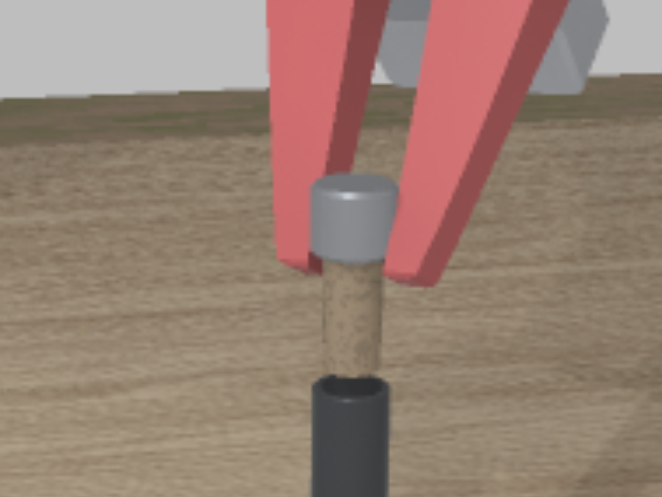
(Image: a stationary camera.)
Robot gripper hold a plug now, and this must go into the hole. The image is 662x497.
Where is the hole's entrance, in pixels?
[351, 385]

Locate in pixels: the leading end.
[351, 367]

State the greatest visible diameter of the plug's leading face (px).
56 px

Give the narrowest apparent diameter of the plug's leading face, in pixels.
19 px

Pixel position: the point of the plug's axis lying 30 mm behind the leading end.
[353, 228]

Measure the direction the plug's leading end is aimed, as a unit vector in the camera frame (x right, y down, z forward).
[0.00, 0.91, 0.41]

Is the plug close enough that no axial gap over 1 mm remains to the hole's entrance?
no

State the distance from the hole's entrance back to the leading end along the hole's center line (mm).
4.1 mm

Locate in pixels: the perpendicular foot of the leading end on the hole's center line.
[351, 367]

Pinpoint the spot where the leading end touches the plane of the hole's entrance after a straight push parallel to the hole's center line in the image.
[351, 385]

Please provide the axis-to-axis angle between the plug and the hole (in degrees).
0°

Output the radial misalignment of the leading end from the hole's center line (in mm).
0.1 mm
